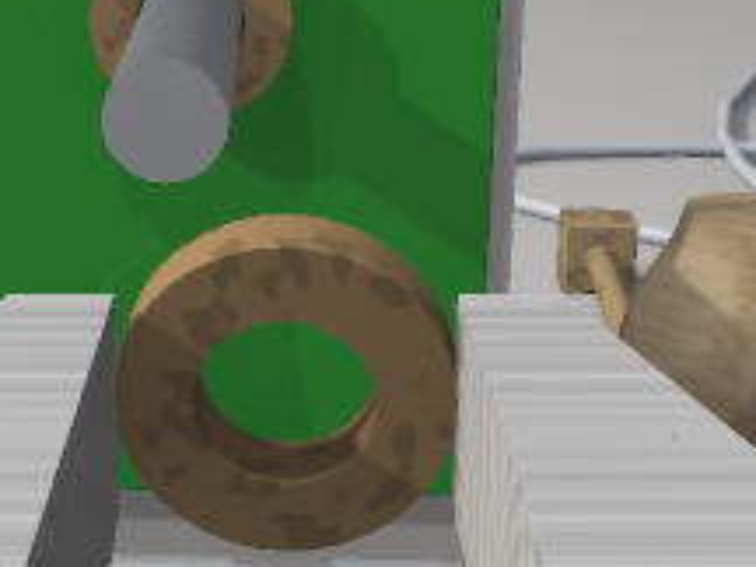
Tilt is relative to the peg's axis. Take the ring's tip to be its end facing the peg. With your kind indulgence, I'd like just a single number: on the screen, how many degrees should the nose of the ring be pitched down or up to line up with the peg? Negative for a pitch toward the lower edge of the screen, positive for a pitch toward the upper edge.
-9°
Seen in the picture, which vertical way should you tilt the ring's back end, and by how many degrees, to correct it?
Up, 9°
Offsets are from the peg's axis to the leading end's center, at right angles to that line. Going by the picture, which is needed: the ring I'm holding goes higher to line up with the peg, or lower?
higher
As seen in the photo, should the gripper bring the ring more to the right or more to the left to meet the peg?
It should bring it more to the left.
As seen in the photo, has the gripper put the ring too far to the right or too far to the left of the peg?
It has put it too far to the right.
